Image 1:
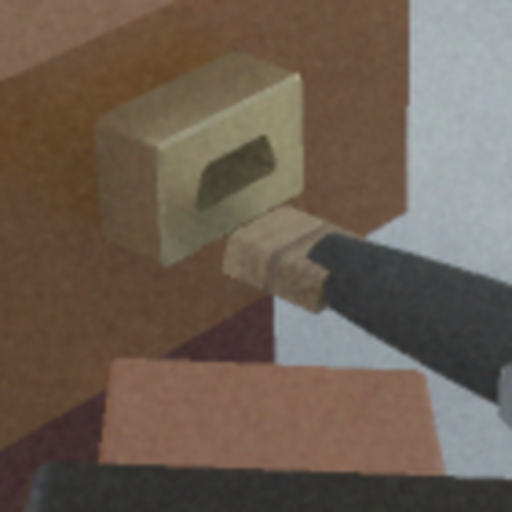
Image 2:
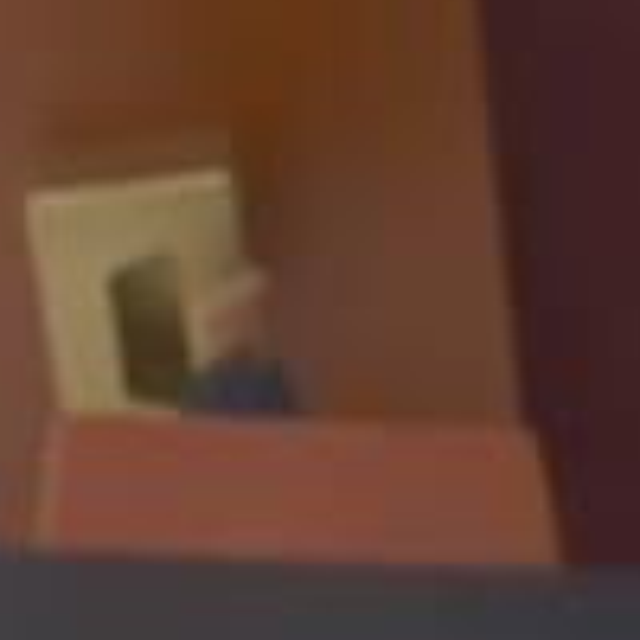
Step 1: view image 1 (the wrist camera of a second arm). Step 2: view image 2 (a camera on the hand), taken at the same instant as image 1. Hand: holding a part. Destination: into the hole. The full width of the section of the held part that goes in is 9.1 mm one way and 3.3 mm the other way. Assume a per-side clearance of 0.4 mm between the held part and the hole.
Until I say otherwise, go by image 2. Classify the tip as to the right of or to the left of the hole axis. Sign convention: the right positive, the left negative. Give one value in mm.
5
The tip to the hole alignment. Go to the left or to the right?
Left
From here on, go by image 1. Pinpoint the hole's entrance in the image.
(235, 170)
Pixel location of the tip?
(258, 235)
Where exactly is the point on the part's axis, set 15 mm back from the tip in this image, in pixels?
(398, 297)
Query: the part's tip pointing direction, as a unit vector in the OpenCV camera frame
[-0.75, -0.38, 0.54]
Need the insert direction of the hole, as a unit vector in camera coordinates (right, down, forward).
[-0.75, -0.38, 0.54]
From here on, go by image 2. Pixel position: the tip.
(242, 346)
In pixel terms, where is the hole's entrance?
(151, 334)
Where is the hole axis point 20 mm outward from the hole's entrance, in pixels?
(143, 487)
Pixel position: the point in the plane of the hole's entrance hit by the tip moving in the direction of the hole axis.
(242, 328)
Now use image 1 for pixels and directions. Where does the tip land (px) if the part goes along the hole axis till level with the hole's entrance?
(235, 225)
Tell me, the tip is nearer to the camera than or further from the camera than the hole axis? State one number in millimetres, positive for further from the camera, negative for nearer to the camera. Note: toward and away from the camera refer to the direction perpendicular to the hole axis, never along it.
3
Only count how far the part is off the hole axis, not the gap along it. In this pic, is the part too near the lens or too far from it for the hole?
Too far
